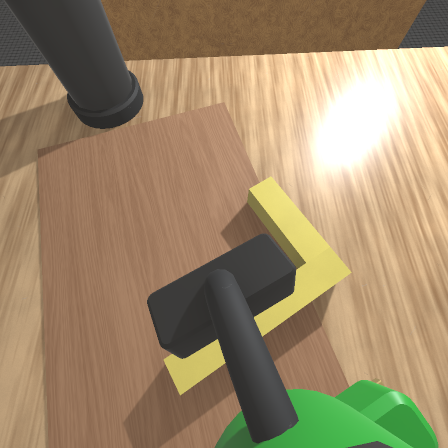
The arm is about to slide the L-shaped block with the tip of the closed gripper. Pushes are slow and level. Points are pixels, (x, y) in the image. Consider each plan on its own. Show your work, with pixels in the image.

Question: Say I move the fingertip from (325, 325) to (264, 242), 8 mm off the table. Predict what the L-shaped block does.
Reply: Center of mass: (269, 279)
Looking along the push, its line passes 19 mm right of the center of mass.
Pushing on the right turns it counterclockwise.
Answer: It slides, and turns counterclockwise by about 30° (seen from above).

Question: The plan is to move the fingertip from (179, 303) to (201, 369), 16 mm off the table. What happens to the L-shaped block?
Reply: Center of mass: (269, 279)
Looking along the push, its line passes 81 mm right of the center of mass.
Pushing on the right turns it counterclockwise.
Answer: It slides, and turns counterclockwise by about 10° (seen from above).
